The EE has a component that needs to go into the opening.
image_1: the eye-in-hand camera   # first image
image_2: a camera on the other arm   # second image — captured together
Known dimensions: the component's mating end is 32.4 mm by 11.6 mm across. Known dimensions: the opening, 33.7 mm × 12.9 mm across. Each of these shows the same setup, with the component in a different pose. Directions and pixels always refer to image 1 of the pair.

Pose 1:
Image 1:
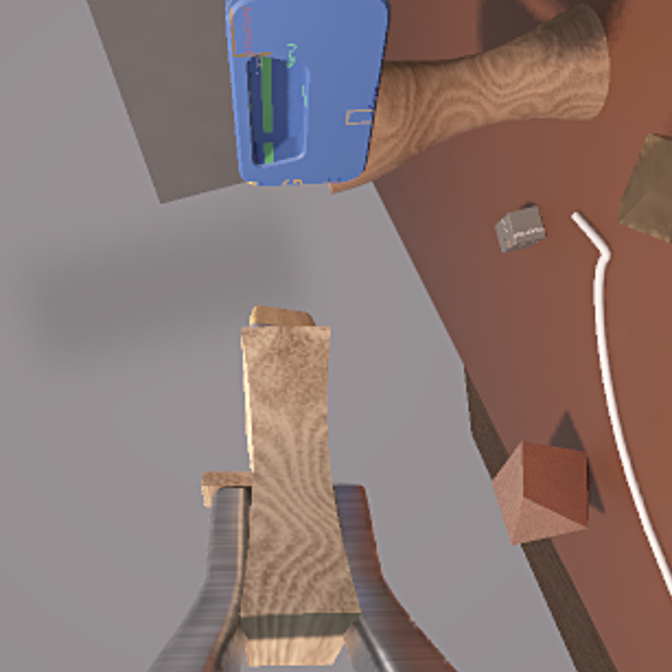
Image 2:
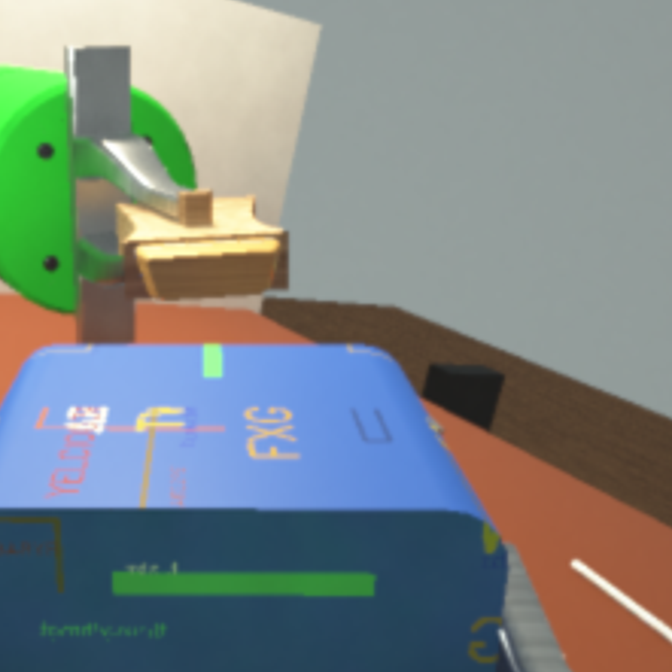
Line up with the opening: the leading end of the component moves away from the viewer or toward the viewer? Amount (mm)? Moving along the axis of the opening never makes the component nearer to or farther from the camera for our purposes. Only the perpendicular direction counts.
Away, 2.0 mm
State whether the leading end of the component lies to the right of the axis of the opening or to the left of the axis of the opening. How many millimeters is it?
Left, 2.7 mm
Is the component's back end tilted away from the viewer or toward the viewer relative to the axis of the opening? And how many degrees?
Toward, 8°

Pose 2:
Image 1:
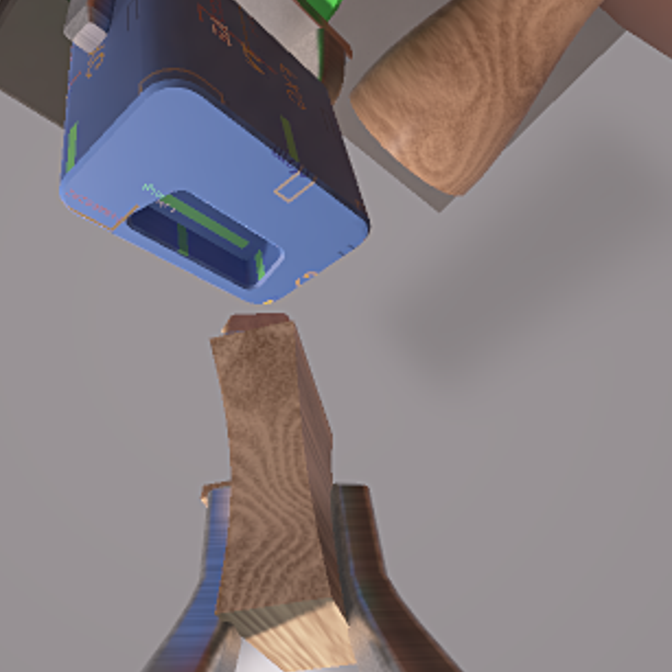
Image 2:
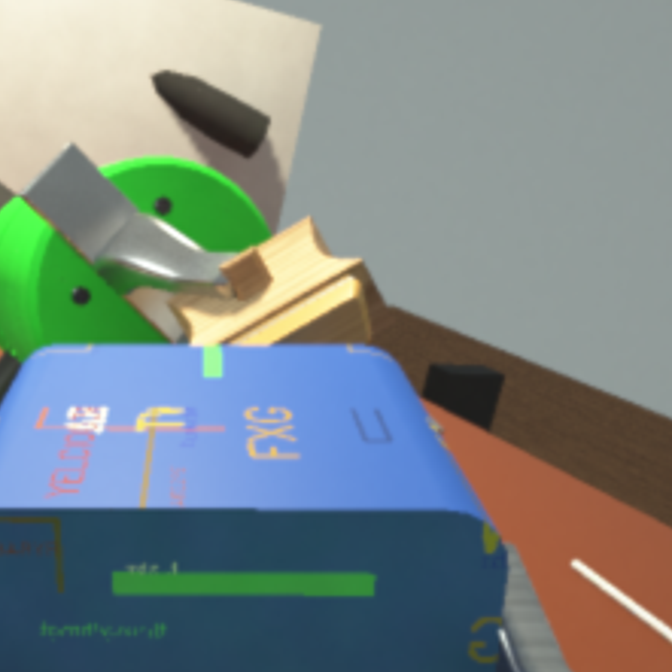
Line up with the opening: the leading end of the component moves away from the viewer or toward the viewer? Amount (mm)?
Toward, 9.3 mm
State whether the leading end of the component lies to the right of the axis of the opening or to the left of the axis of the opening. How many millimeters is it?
Right, 8.2 mm
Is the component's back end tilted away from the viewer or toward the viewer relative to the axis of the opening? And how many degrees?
Toward, 5°

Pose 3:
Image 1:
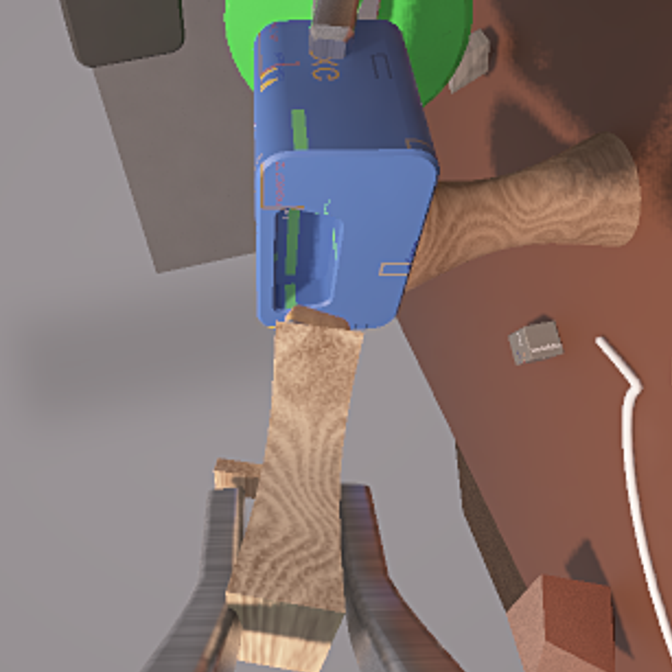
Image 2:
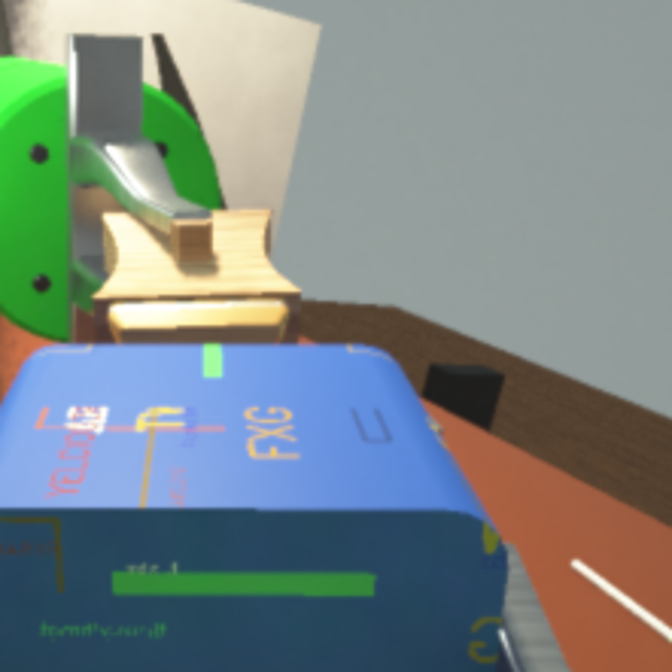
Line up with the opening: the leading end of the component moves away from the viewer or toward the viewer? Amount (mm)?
Away, 4.2 mm
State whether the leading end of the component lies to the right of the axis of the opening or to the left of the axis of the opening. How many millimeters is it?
Right, 0.5 mm
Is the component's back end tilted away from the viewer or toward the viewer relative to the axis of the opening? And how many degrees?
Toward, 5°

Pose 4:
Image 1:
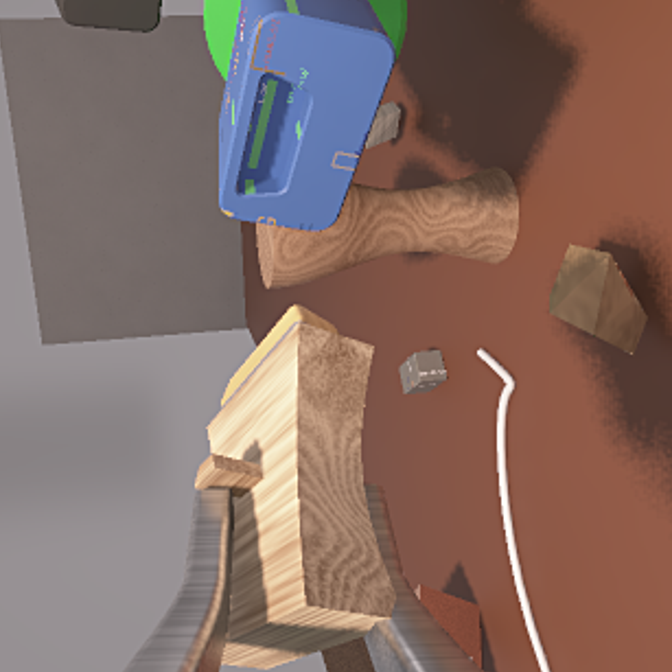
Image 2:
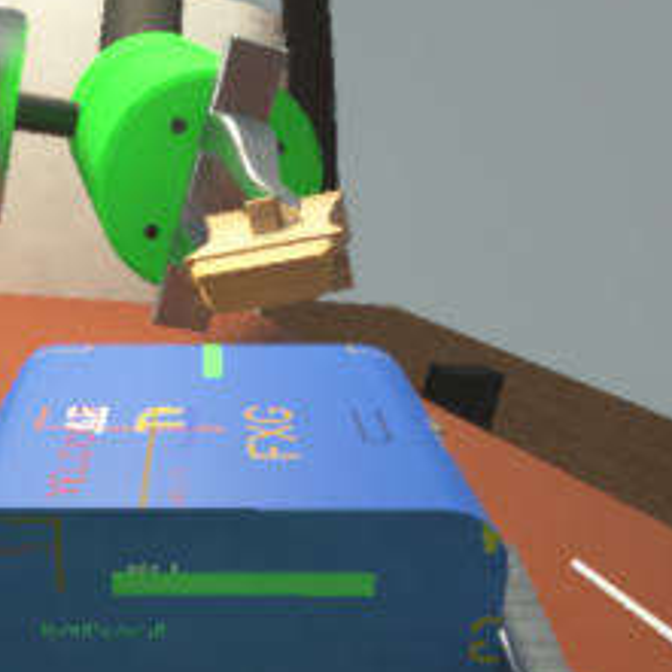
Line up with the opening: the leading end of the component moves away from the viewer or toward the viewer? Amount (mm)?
Toward, 8.8 mm
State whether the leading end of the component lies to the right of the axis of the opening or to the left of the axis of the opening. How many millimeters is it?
Left, 3.6 mm
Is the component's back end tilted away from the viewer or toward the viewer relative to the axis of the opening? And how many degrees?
Away, 7°
